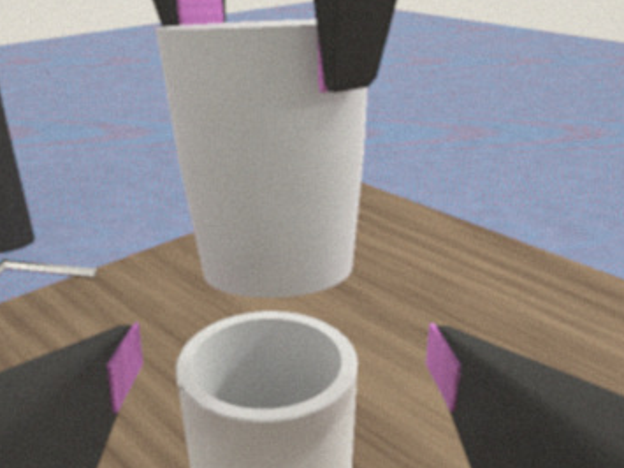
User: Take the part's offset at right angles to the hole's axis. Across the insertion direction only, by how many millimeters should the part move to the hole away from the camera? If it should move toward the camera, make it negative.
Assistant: +4.0 mm
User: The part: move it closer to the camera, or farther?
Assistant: Farther
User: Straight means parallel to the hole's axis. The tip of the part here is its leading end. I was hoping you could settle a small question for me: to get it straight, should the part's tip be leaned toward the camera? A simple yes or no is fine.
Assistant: No
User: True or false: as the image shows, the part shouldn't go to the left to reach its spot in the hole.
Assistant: False
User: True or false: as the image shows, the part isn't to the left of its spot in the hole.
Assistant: True
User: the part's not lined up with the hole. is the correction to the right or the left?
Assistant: to the left
